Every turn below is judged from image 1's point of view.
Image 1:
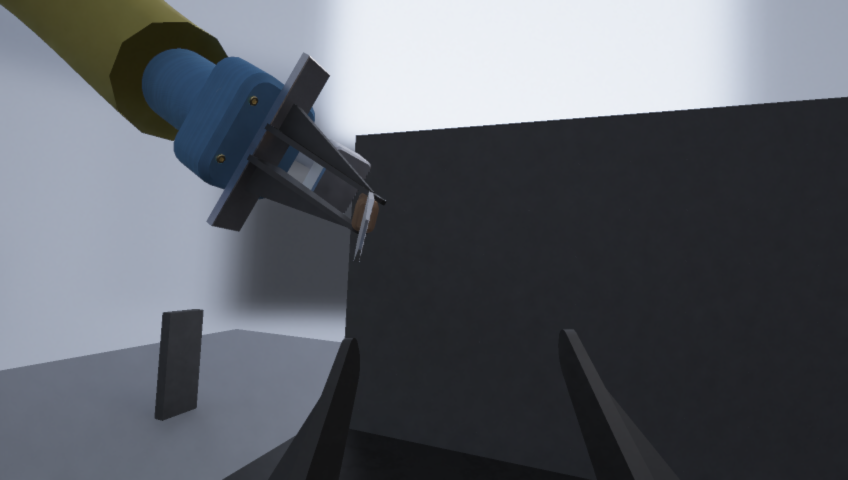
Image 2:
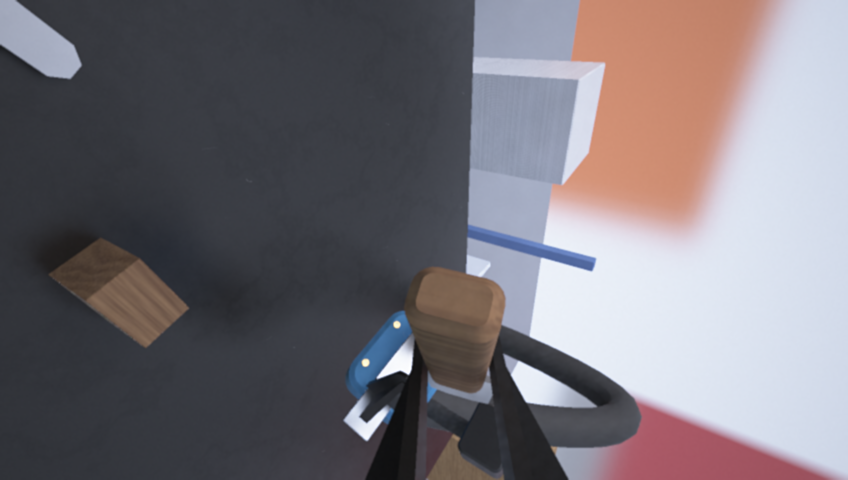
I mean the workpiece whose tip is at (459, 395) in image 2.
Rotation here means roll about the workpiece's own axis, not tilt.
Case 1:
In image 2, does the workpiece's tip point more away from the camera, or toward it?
Away

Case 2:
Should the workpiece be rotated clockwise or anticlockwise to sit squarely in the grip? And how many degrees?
Clockwise, 17°
